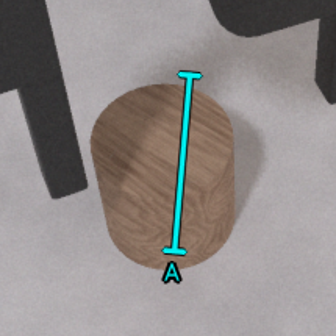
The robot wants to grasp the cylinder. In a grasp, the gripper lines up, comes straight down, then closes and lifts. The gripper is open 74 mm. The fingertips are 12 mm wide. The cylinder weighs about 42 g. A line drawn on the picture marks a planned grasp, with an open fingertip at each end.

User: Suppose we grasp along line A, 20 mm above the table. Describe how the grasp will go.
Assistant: It's held firmly, and lifts cleanly.
